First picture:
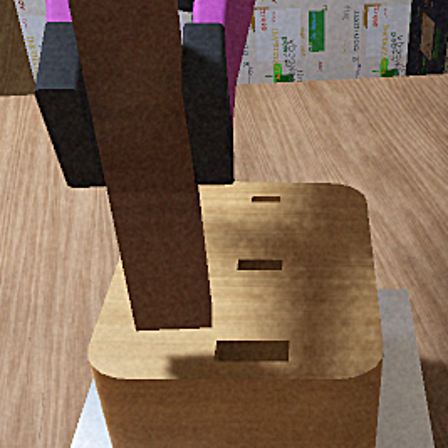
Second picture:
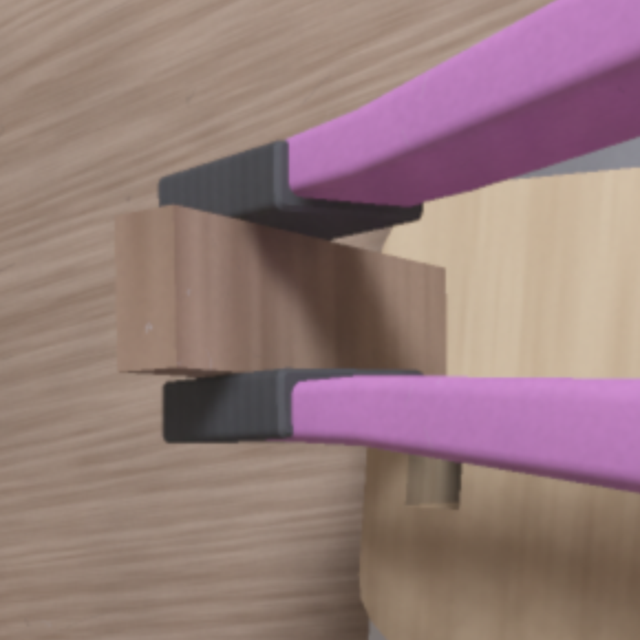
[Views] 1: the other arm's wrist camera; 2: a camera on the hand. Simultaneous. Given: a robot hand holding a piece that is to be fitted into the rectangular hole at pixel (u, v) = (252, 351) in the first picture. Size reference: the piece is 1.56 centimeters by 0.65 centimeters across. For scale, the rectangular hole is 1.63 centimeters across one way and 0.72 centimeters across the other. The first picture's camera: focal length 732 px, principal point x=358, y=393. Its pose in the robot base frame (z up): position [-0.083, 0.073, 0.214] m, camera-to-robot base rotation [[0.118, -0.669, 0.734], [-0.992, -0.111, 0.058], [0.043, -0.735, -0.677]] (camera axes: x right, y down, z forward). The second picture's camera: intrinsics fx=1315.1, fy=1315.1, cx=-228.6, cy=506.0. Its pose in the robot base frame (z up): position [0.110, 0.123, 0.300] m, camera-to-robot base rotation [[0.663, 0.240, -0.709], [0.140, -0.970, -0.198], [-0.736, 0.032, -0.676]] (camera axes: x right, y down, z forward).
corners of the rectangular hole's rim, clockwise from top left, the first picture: x=216, y=340, x=289, y=341, x=288, y=361, x=213, y=361
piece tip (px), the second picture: x=420, y=330
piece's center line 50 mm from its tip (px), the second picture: x=233, y=302
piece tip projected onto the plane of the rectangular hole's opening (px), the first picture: x=179, y=350
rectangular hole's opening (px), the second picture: x=435, y=449
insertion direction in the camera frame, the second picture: [0.74, -0.03, 0.68]
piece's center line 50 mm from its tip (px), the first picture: x=136, y=79
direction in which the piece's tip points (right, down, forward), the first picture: [-0.04, 0.73, 0.68]
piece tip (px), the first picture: x=175, y=320
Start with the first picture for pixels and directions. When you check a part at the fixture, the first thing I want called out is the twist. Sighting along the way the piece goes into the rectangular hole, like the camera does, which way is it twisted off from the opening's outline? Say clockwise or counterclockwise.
counterclockwise
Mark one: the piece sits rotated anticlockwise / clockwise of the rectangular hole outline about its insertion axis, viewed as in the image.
anticlockwise
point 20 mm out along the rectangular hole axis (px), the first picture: x=246, y=274
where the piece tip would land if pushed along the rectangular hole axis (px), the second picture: x=445, y=333
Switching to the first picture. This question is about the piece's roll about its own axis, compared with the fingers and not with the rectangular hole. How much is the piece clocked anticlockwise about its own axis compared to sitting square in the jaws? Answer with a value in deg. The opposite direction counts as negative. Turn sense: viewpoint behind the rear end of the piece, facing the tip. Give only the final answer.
0
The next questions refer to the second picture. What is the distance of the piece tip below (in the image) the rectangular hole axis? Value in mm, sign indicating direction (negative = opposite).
-15.8
